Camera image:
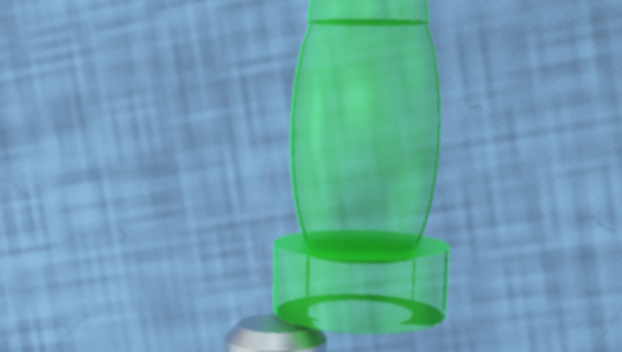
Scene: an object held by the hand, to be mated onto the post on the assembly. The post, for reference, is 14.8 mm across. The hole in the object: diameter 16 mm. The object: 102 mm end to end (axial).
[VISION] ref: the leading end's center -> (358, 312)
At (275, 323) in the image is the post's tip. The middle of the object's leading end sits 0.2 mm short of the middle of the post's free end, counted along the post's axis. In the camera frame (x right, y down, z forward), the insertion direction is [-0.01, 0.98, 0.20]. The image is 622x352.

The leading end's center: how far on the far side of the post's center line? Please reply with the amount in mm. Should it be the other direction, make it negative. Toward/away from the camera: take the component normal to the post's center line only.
7.1

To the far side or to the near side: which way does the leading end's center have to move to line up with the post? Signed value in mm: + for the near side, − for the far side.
7.1

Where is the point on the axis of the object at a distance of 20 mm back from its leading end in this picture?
(363, 178)

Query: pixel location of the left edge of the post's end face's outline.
(238, 322)

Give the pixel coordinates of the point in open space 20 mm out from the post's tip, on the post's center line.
(277, 183)

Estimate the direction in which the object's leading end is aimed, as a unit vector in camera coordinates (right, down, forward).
[-0.01, 0.98, 0.20]

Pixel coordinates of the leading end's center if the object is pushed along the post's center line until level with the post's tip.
(358, 313)
